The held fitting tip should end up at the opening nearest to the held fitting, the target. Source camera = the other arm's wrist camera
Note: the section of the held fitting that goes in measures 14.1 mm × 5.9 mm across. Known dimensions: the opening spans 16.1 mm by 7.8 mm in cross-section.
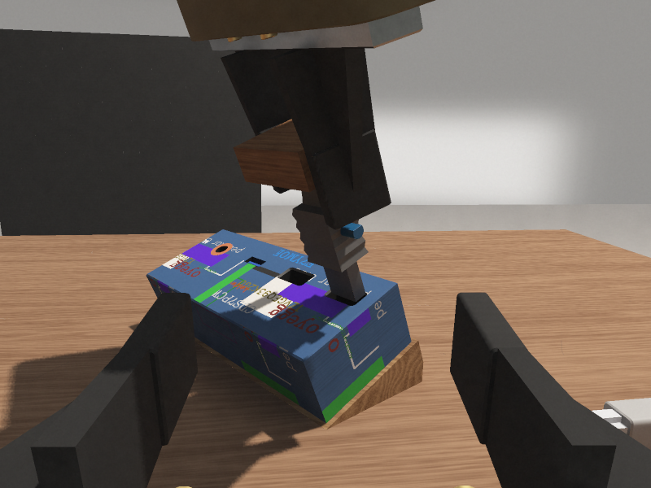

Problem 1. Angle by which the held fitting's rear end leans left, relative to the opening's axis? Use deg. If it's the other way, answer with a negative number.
0
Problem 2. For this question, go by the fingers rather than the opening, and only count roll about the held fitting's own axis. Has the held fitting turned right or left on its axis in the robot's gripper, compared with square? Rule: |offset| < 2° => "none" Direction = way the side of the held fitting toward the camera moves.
Right
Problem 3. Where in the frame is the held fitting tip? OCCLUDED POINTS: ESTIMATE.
[348, 293]
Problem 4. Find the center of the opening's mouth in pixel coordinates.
[345, 294]
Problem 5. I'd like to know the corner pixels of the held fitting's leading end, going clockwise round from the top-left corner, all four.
[332, 293], [341, 286], [365, 294], [355, 302]
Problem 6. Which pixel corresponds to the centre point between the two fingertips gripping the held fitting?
[326, 196]
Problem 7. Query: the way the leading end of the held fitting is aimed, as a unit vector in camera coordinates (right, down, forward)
[0.26, 0.85, 0.45]
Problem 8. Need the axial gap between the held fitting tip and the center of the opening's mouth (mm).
0 mm
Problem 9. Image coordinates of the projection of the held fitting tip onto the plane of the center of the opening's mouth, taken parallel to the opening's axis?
[348, 294]
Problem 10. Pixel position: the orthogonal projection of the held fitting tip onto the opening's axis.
[345, 294]
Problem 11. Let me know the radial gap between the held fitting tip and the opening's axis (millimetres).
1 mm
